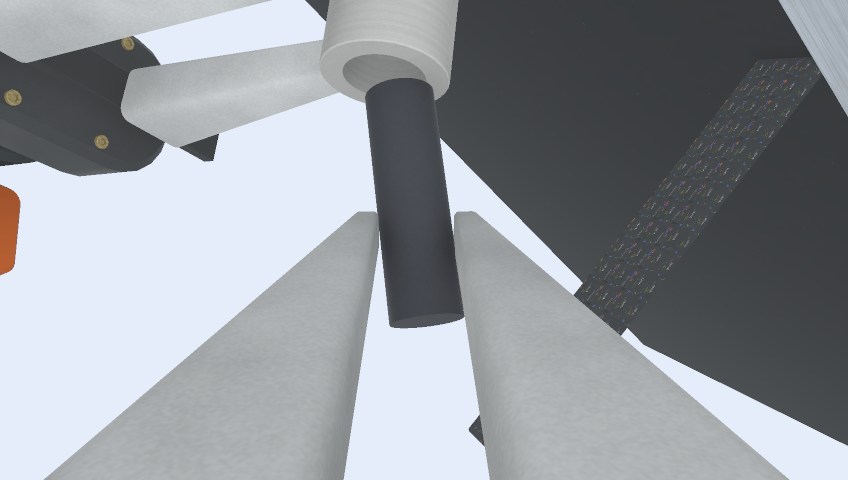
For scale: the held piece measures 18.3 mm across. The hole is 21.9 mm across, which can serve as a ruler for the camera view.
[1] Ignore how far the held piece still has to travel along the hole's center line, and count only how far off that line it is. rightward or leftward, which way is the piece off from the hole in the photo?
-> rightward
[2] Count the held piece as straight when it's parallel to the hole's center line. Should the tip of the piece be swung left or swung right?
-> It should be swung right.
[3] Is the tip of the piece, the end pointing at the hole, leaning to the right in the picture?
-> No
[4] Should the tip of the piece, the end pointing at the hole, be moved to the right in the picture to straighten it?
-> Yes
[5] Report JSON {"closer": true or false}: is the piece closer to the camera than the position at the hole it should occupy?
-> {"closer": false}
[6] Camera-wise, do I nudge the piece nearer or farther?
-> nearer
